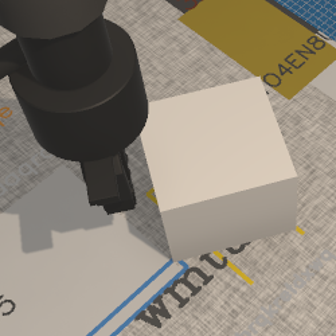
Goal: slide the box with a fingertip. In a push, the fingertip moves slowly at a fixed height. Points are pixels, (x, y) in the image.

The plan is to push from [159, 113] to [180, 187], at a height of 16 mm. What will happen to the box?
It slides, and turns counterclockwise by about 35° (seen from above).
